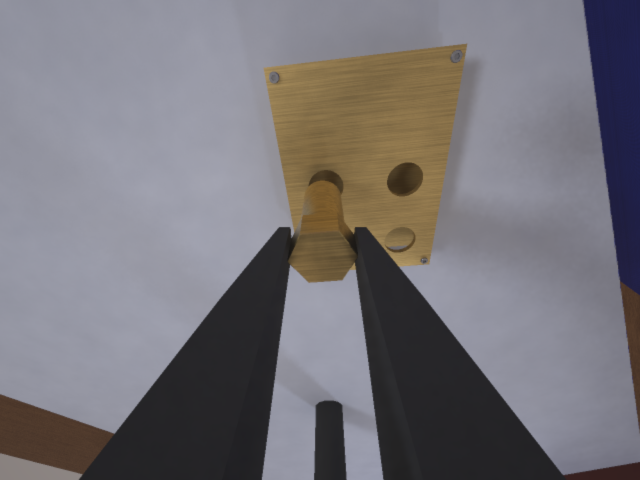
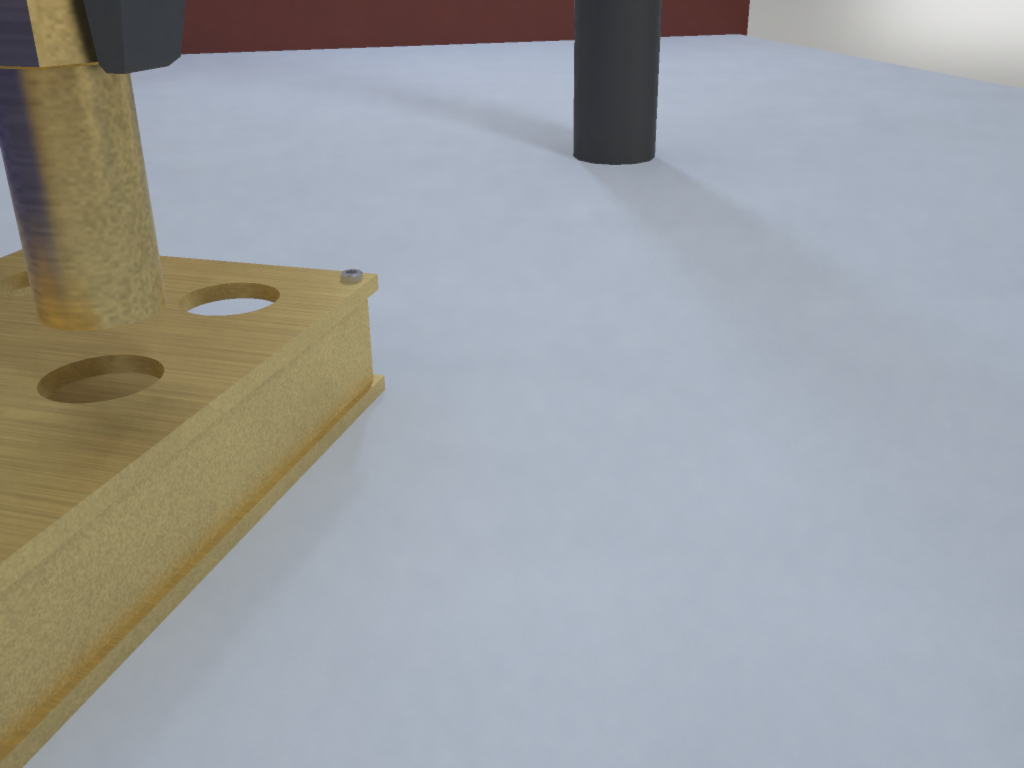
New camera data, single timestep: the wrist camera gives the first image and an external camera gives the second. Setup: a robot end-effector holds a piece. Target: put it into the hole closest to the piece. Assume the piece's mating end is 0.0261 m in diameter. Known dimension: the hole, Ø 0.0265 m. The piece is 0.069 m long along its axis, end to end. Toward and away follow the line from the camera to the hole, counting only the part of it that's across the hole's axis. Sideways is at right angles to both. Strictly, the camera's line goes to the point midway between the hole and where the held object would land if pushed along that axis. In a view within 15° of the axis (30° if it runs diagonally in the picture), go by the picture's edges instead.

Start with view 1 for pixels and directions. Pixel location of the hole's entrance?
(326, 187)
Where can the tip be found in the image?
(322, 198)
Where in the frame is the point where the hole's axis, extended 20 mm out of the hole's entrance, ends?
(326, 198)
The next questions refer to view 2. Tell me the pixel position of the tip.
(103, 308)
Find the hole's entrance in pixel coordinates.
(101, 377)
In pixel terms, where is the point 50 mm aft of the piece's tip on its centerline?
(57, 65)
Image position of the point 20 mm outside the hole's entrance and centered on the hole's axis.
(85, 291)
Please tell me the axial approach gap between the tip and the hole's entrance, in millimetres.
16.0 mm
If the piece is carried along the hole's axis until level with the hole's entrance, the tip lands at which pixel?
(116, 376)
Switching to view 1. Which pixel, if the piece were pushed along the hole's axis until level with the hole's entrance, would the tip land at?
(322, 189)
